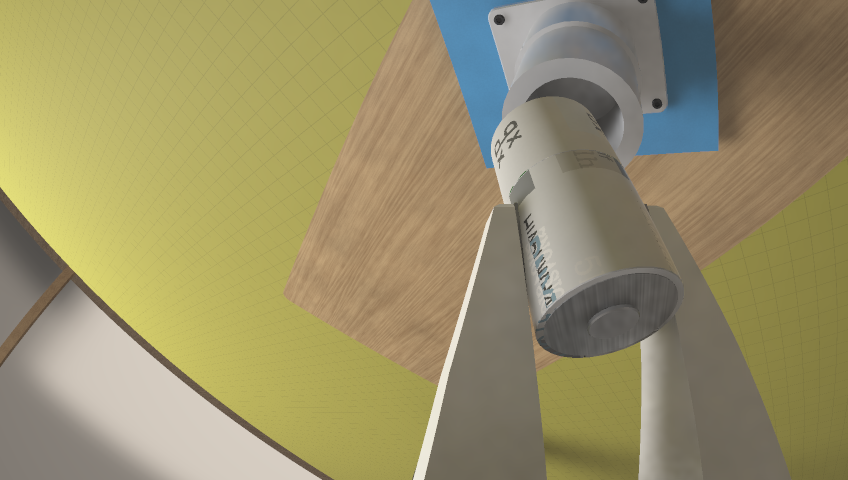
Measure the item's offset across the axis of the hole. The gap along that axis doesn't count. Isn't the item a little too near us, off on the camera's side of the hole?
Yes
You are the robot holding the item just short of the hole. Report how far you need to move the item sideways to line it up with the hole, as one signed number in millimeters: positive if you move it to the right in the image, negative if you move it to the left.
+7.2 mm
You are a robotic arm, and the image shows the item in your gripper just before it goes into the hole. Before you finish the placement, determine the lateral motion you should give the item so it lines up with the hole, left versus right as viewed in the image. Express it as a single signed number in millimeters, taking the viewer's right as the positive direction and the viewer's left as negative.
+7.2 mm
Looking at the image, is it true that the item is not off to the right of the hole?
Yes
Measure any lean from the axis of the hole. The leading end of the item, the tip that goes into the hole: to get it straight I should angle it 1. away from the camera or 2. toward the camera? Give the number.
1
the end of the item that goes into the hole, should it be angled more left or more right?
right
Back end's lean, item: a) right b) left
a
